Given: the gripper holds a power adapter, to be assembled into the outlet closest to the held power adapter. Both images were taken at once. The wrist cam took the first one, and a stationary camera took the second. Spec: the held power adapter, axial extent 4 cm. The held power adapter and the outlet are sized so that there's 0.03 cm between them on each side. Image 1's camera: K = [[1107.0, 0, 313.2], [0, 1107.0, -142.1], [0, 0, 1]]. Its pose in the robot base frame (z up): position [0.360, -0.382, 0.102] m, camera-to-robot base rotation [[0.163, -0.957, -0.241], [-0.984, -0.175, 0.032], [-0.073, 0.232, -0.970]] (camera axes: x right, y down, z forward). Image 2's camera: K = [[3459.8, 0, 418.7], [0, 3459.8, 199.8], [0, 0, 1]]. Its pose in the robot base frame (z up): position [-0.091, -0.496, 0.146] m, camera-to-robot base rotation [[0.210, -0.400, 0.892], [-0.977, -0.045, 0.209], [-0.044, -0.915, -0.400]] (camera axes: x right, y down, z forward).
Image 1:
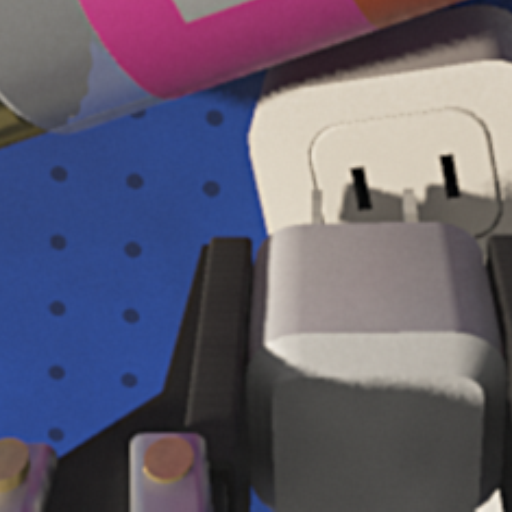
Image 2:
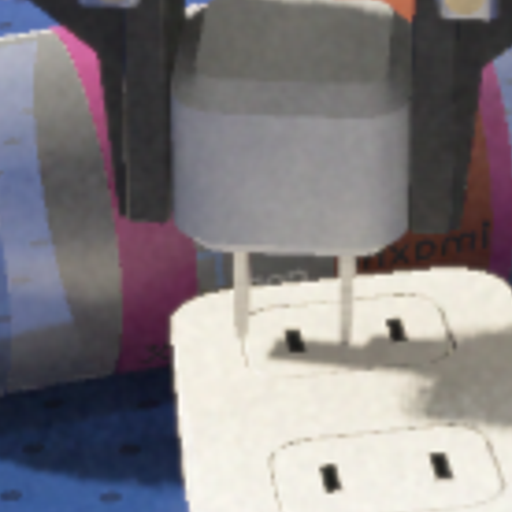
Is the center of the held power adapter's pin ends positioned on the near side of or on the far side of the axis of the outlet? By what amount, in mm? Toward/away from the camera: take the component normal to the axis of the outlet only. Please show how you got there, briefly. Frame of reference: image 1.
Image 1: leading end at [362, 205], outlet at [405, 182]
Image 2: leading end at [294, 328], outlet at [345, 335]
Let g be the gap along the axis, d the offset away from image 1's camera, and s the offset to the right in image 1
s ≈ -6.0 mm
In image 1 it looks 3.1 mm out along the axis: 0.5 g + 0.87 d + 0.03 s = 3.1
In image 2 it looks 1.2 mm out along the axis: 0.9 g - 0.43 d - 0.04 s = 1.2
Solving: g = 2.3 mm, d = 2.5 mm
Answer: 2.5 mm to the far side
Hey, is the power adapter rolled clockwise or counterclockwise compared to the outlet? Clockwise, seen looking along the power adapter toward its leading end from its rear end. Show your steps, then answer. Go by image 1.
Across its leading end, its midline runs from [311, 206] to [413, 205]
Matched to the outlet, that would run from [312, 213] to [412, 197]
So it's rolled about 11° clockwise
Answer: clockwise
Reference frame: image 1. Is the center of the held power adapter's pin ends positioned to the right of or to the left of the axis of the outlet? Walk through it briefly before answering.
Leading end at [362, 205], outlet at [405, 182]
Gap along the axis ≈ 2.2 mm
Pushed straight in, it lands at [363, 197]
Its miss has a component of 42.2 px left
Scale that way ≈ 7.07 px/mm
Offset = 42.2 / 7.07 = 6.0 mm
Answer: left
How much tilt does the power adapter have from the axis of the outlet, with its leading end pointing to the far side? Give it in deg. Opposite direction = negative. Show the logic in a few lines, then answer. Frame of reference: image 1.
If it were straight, the power adapter would be seen about 31° from end-on
It's seen about 38° from end-on
Its rear end leans 38 - 31 = 7° to the far side, so its leading end points to the near side
Answer: -7
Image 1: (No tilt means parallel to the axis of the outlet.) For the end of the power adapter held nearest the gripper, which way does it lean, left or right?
right
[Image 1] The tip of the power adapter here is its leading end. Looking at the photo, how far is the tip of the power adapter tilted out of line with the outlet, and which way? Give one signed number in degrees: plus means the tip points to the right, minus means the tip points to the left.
-4°
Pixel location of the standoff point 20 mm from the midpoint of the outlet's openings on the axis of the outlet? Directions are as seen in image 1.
[406, 265]
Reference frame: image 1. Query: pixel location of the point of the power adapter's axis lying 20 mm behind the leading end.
[368, 310]
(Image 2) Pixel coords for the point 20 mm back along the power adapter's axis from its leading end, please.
[295, 188]
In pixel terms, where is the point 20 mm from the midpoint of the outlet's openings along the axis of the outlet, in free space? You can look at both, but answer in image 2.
[337, 186]
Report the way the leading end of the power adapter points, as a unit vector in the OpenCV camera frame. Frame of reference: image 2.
[-0.02, 0.86, 0.52]
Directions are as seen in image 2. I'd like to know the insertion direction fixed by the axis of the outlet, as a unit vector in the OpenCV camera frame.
[0.04, 0.92, 0.40]
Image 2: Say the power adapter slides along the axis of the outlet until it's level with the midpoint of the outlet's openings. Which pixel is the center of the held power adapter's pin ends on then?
[295, 345]
